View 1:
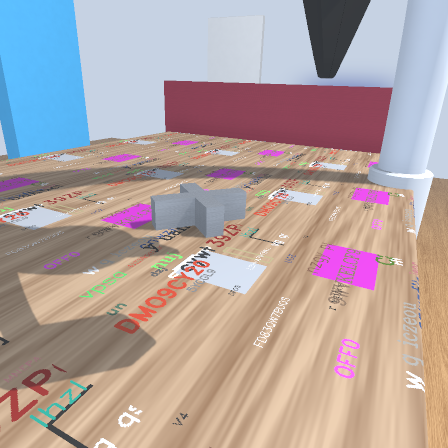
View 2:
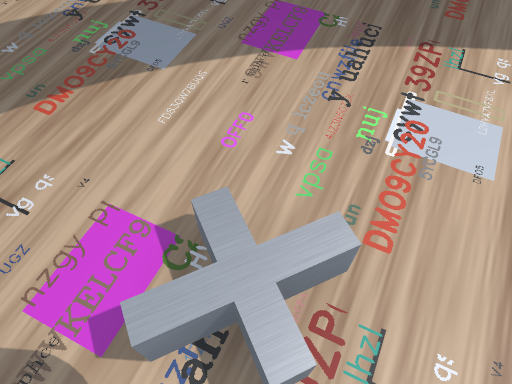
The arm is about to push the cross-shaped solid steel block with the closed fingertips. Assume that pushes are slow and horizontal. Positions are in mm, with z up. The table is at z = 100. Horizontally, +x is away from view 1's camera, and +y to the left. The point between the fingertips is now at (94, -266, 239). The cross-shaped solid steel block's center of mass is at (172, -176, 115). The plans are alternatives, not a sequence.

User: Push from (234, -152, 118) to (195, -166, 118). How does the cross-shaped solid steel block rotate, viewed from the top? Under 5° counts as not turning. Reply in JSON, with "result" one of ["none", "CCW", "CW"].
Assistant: {"result": "none"}

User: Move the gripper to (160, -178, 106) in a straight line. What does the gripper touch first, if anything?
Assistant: The cross-shaped solid steel block

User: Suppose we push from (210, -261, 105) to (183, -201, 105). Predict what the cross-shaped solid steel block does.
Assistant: It slides along with almost no turn.
